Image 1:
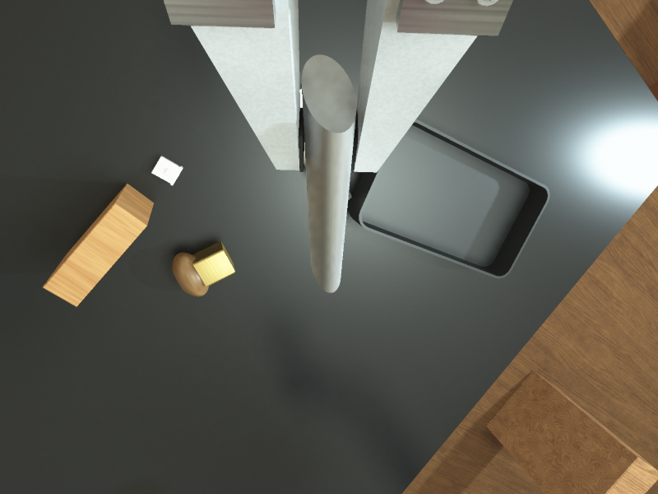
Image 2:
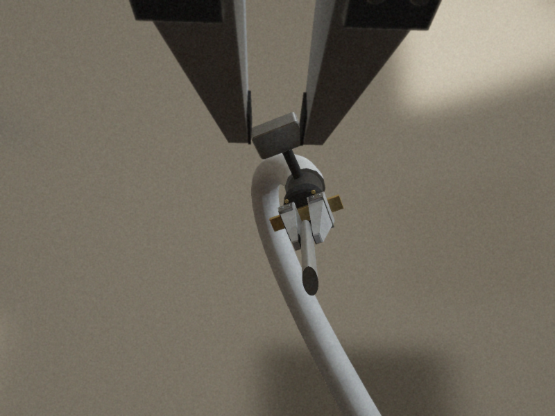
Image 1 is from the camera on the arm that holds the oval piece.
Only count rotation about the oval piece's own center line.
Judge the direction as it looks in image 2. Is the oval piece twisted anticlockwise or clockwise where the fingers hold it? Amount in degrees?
clockwise, 13 deg
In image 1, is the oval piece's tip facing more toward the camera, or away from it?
away
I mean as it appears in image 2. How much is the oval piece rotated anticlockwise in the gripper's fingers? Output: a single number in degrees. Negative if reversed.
-13
